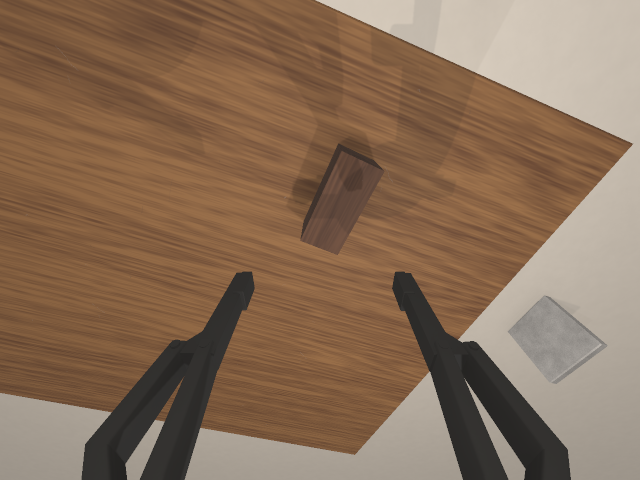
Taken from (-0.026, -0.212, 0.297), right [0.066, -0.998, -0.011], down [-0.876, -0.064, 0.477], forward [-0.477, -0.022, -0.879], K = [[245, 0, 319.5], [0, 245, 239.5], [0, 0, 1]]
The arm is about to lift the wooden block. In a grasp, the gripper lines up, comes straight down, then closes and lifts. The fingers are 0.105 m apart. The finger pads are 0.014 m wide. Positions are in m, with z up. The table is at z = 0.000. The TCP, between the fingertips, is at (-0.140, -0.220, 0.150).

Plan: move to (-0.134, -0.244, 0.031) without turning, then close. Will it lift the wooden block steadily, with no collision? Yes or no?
Yes

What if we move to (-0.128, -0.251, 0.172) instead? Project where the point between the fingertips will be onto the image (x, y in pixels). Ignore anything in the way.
(372, 289)

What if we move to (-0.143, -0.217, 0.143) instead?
(318, 277)

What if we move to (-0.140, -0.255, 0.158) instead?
(371, 290)

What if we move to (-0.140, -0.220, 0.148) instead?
(323, 279)
